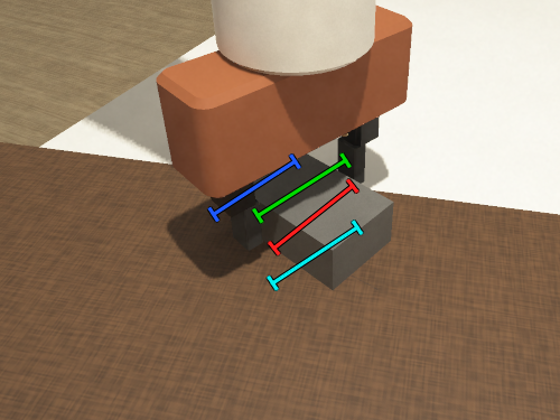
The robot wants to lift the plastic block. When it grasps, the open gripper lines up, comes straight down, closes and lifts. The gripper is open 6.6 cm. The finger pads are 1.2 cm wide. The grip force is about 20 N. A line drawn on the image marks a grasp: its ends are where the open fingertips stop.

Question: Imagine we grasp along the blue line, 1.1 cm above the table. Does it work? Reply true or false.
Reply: true
